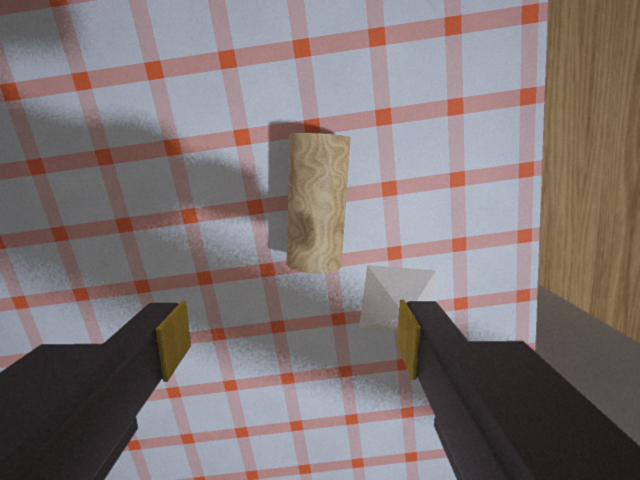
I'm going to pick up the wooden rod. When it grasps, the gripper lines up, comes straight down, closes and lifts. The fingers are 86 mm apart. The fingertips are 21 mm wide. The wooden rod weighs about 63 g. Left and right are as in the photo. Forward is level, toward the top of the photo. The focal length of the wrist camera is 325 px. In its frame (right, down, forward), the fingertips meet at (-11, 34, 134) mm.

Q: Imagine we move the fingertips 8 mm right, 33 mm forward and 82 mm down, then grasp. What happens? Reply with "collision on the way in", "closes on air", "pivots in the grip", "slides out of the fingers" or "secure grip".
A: slides out of the fingers

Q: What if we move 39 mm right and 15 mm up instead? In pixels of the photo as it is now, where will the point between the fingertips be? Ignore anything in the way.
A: (396, 343)

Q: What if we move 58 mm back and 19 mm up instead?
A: (293, 475)
